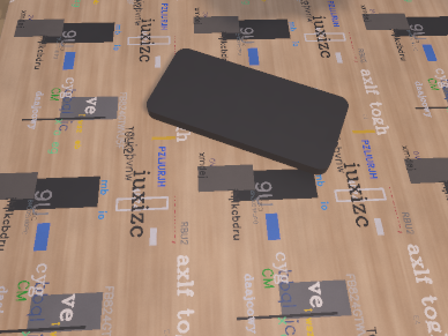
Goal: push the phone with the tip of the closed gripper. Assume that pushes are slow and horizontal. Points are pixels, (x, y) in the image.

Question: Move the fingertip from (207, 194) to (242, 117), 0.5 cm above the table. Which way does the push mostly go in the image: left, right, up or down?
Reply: up

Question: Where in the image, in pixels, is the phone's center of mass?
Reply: (247, 107)

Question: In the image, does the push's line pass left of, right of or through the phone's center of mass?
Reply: Through it

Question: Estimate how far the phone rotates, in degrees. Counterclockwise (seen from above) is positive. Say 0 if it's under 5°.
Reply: 0
